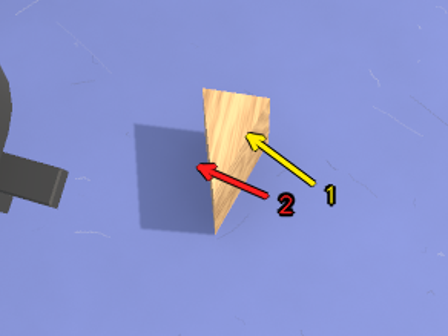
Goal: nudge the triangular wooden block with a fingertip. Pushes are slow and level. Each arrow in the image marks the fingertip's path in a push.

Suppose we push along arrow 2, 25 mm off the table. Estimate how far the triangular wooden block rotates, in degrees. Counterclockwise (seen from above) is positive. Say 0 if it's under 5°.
-43
